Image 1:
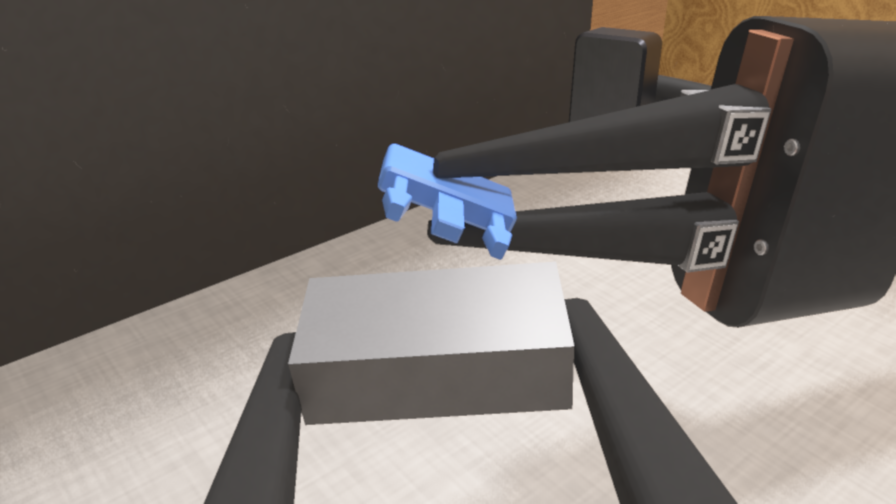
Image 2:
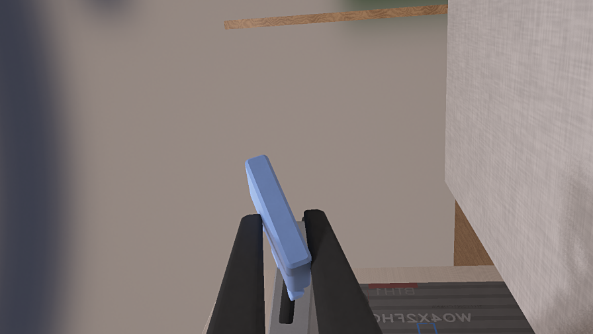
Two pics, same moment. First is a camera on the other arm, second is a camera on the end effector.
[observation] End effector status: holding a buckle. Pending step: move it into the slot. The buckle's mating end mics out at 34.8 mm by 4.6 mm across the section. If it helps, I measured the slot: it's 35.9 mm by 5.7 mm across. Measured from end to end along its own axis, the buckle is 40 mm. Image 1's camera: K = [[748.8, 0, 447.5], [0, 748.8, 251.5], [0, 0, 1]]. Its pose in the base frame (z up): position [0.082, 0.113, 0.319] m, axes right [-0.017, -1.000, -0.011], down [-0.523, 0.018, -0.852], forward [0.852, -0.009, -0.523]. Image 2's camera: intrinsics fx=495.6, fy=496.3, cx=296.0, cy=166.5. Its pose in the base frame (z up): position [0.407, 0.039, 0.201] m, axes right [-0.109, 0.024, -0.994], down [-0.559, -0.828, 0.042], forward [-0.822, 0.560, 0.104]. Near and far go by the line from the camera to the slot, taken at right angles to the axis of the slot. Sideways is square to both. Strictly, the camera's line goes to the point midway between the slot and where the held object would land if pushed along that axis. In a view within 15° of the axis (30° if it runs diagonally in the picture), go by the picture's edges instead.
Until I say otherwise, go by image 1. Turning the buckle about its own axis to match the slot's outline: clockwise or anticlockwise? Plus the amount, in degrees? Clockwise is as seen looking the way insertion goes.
clockwise, 27°
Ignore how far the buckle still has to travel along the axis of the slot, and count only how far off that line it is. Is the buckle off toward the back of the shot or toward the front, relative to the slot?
Toward the back
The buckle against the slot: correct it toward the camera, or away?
toward the camera
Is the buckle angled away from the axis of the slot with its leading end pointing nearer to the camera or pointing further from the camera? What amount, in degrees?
nearer, 9°
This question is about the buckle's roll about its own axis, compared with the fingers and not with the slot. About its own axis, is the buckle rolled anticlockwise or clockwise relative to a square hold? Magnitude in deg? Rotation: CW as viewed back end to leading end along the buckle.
anticlockwise, 17°
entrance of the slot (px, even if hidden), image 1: [436, 292]
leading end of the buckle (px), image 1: [447, 231]
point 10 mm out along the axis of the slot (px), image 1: [437, 265]
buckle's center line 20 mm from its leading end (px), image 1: [447, 201]
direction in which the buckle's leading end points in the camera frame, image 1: [0.00, 0.44, -0.90]
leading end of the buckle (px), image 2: [281, 258]
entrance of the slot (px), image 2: [290, 279]
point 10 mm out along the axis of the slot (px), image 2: [285, 270]
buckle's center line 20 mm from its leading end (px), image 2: [278, 234]
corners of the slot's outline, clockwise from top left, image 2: [287, 238], [300, 238], [292, 324], [278, 323]
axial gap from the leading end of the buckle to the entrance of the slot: 27 mm
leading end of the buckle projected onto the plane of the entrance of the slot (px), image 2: [293, 285]
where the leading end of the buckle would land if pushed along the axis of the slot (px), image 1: [448, 298]
